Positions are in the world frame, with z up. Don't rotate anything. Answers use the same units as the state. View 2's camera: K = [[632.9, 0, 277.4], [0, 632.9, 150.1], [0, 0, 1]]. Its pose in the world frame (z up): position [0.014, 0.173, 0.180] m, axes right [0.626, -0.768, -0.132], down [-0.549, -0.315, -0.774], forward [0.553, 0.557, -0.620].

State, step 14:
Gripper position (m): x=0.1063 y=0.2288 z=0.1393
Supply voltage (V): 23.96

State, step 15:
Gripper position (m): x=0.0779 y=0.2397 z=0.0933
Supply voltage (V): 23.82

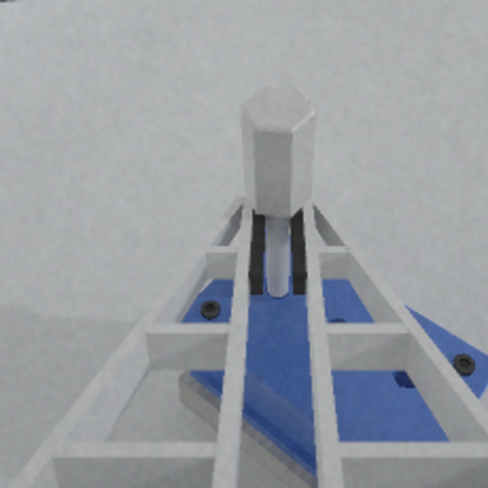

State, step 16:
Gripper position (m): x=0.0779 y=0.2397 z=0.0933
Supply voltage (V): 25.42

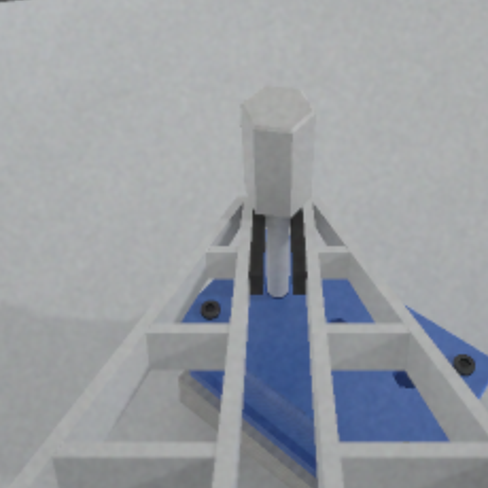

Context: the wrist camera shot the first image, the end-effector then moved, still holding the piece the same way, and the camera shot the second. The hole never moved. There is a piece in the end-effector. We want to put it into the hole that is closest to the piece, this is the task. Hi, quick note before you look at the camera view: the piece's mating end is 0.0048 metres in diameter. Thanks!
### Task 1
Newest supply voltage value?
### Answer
25.42 V
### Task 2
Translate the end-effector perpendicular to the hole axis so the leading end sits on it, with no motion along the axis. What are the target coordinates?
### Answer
x=0.0785 y=0.2404 z=0.0934
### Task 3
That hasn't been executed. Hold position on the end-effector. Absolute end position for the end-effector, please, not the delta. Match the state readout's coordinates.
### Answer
x=0.0779 y=0.2397 z=0.0933
